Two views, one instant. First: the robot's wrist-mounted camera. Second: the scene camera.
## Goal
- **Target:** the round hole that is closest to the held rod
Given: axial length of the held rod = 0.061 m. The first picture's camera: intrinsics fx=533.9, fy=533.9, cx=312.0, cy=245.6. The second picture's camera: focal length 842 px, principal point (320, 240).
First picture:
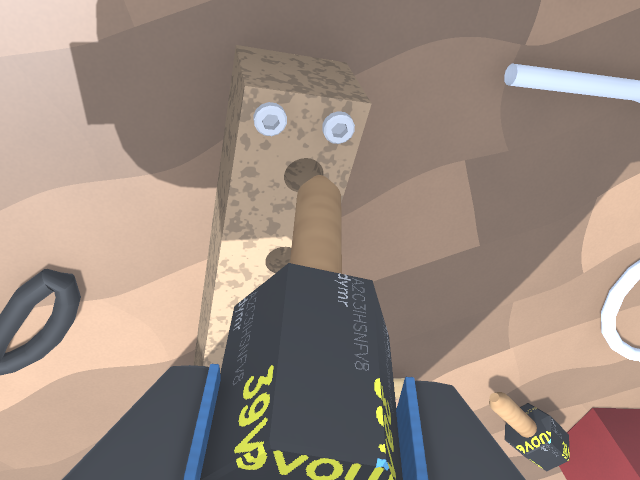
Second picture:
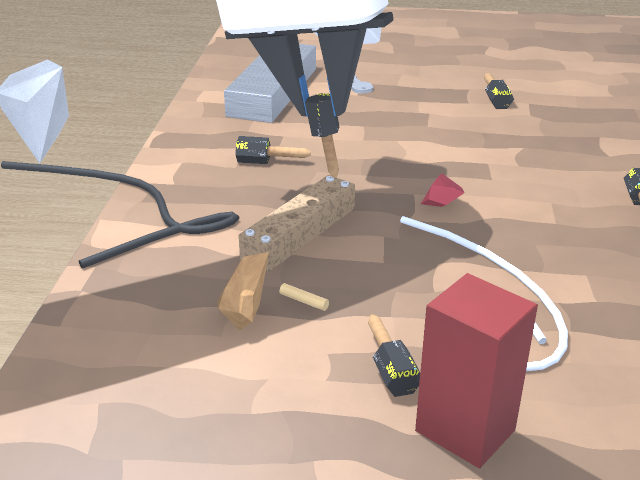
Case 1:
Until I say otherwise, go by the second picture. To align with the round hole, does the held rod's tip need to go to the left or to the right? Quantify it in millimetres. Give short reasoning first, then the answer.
Leading end at (334, 176), round hole at (330, 189)
Gap along the axis ≈ 9.2 mm
Pushed straight in, it lands at (334, 187)
Its miss has a component of 3.8 px to the right
Scale that way ≈ 1.36 px/mm
Offset = 3.8 / 1.36 = 2.8 mm
Answer: left, 2.8 mm
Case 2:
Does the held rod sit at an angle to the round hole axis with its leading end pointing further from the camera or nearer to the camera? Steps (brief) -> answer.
If it were straight, the held rod would be seen about 61° from end-on
It's seen about 68° from end-on
Its back end leans 68 - 61 = 7° further from the camera, so its leading end points nearer to the camera
Answer: nearer
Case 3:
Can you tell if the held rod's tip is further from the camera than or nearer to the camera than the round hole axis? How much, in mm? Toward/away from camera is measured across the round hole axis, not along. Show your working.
The second picture: leading end at (334, 176), round hole at (330, 189)
The first picture: leading end at (319, 183), round hole at (303, 175)
Let g be the gap along the axis, d the offset away from the second picture's camera, and s the offset to the right in the second picture
s ≈ 2.8 mm
In the second picture it looks 9.5 mm out along the axis: 0.87 g + 0.49 d = 9.5
In the first picture it looks 2.3 mm out along the axis: 0.56 g - 0.82 d - 0.11 s = 2.3
Solving: g = 9.2 mm, d = 3.1 mm
Answer: further, 3.1 mm
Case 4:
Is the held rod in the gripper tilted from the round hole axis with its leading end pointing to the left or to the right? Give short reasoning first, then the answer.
Leading end at (334, 176)
50 mm back along its center line: (321, 112)
If it were straight, that would be at (335, 113)
The difference has a component of 14.0 px to the left
At about 1.43 px/mm, that's 14.0 / 1.43 = 9.8 mm
Its back end leans asin(9.8 / 50) = 11° that way, so its leading end points to the right
Answer: right
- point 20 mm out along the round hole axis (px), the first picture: (323, 235)
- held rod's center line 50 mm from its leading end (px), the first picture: (308, 413)
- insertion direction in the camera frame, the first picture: [-0.18, -0.63, 0.75]
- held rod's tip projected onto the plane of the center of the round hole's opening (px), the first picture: (310, 158)
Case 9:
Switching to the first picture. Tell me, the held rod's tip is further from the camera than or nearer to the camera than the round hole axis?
nearer
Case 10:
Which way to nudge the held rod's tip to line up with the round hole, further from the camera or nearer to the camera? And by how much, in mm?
further, 3.3 mm
